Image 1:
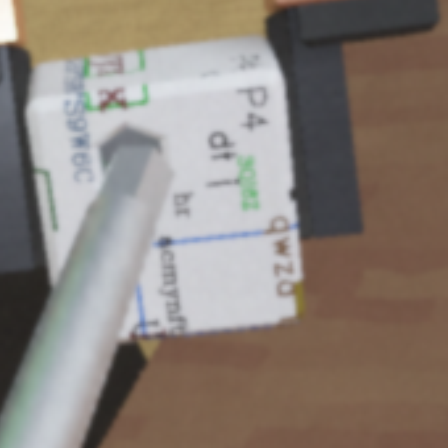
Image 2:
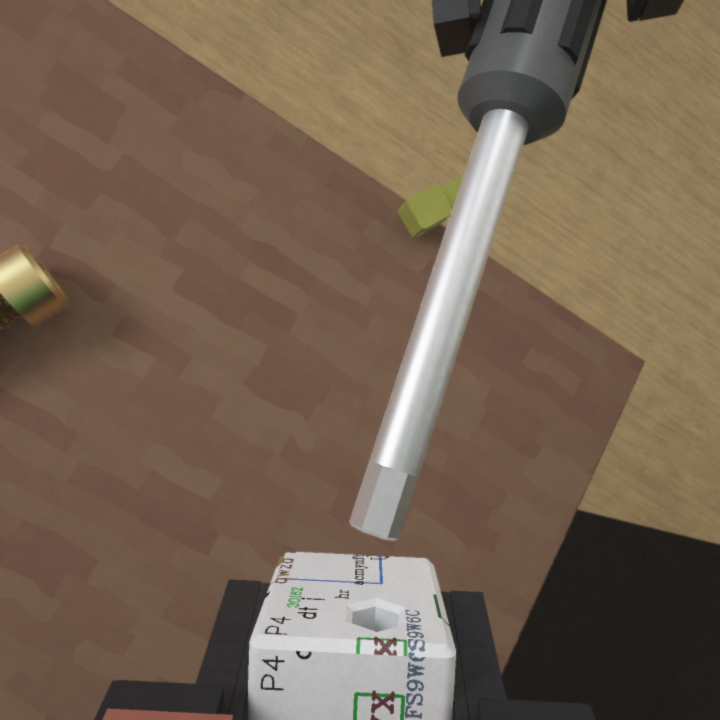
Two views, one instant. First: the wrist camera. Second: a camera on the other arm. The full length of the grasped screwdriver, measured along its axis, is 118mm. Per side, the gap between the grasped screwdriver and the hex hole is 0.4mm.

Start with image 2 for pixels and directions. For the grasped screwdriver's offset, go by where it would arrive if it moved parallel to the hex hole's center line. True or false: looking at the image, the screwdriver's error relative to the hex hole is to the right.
False

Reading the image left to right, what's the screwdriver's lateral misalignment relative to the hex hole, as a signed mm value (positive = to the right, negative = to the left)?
-1 mm

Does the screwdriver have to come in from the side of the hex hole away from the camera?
No

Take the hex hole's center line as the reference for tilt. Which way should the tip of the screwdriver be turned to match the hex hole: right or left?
Right

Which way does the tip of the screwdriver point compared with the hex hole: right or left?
Left

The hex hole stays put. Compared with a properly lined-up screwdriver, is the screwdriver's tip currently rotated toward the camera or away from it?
The tip is rotated 14° toward the camera.

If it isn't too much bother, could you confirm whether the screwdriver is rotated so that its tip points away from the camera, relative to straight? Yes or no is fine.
No
